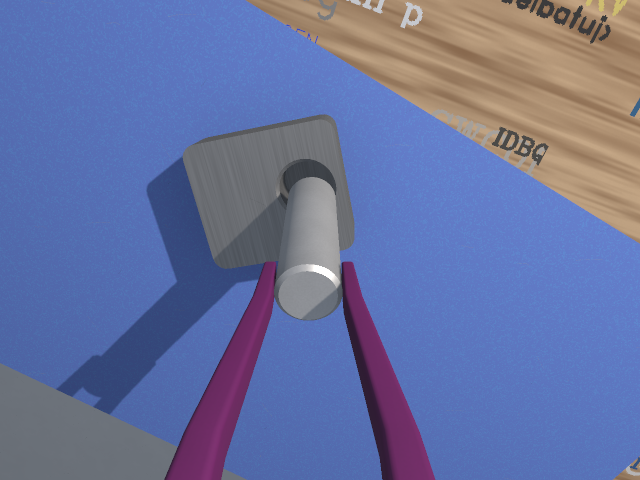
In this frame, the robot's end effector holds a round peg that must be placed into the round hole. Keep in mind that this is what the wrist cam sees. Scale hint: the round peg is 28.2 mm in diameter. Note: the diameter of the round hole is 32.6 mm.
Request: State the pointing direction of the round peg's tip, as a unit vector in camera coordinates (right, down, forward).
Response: [0.00, -0.48, 0.88]

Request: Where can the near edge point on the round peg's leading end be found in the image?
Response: (318, 180)

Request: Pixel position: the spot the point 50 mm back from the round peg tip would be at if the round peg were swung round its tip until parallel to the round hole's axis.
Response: (303, 225)

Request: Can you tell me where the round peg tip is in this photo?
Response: (311, 198)

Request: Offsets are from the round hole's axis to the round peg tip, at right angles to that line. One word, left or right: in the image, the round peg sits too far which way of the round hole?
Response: right

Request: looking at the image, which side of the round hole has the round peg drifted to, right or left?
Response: right

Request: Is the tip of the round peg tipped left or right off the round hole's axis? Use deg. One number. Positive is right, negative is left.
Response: -6

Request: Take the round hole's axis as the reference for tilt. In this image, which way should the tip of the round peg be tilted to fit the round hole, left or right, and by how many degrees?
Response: Right, 6 degrees

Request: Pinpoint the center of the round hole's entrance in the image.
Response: (305, 189)

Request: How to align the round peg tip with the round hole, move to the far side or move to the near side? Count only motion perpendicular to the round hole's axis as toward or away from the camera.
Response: near side

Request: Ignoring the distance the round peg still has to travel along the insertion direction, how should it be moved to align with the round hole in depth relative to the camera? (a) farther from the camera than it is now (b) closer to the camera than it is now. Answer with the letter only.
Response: b

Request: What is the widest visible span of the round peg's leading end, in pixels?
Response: 40 px

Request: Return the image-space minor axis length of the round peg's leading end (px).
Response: 37 px

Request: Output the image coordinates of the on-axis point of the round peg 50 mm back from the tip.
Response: (310, 237)

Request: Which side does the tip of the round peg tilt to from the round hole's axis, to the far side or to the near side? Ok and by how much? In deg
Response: near side, 6°

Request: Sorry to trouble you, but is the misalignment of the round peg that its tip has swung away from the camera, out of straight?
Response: No

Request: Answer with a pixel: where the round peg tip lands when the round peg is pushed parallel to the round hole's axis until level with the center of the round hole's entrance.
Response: (312, 197)
